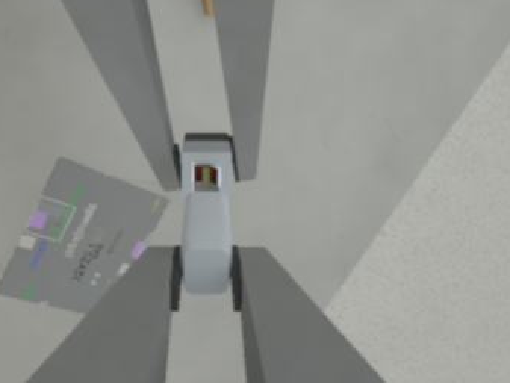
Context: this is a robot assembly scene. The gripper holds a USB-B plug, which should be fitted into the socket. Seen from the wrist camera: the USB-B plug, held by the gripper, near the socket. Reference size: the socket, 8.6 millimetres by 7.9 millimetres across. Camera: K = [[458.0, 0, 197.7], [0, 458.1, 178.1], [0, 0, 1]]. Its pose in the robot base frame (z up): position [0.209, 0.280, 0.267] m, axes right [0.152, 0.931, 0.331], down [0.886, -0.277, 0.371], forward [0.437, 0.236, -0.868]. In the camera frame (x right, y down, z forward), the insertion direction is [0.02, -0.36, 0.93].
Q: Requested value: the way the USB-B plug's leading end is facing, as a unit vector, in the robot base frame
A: [0.09, 0.34, -0.94]
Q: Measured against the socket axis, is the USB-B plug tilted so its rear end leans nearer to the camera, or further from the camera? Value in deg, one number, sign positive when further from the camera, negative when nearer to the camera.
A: 0
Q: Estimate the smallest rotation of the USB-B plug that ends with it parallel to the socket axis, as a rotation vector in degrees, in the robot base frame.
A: [0, 0, 0]
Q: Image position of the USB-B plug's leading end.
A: (206, 194)
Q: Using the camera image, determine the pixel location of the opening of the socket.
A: (206, 177)
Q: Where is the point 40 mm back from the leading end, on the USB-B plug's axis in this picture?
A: (206, 271)
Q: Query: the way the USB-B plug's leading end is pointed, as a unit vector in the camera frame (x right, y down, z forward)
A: [0.02, -0.36, 0.93]
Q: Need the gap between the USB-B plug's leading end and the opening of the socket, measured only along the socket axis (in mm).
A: 13.7 mm
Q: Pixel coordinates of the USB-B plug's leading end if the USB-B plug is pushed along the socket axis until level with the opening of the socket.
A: (206, 177)
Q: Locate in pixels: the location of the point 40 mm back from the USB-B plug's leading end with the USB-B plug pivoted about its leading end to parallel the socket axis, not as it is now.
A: (206, 271)
